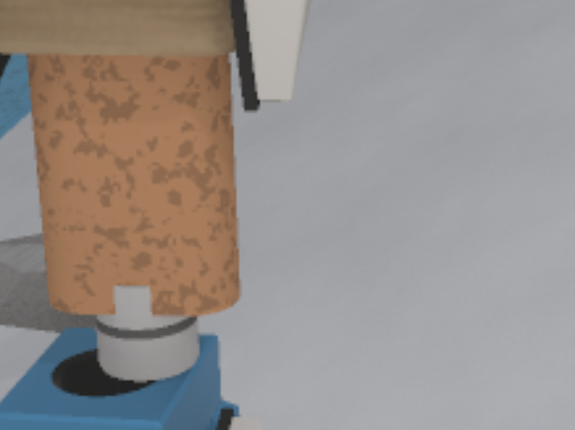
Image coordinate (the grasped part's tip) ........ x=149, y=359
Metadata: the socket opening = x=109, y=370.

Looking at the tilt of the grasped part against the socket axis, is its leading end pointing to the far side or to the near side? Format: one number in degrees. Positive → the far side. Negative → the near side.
0

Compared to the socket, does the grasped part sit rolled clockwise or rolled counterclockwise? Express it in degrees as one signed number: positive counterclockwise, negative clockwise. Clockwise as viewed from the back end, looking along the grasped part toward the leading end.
4

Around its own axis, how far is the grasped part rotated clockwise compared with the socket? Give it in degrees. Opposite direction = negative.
-4

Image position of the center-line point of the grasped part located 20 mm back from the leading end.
x=137, y=168

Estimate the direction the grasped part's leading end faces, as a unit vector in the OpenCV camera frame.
[-0.01, 0.95, 0.31]

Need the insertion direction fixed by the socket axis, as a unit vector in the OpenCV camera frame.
[-0.01, 0.95, 0.31]

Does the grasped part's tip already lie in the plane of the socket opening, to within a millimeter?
yes

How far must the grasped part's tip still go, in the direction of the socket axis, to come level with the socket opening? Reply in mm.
1 mm

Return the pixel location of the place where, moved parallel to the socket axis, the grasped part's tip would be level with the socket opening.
x=150, y=366
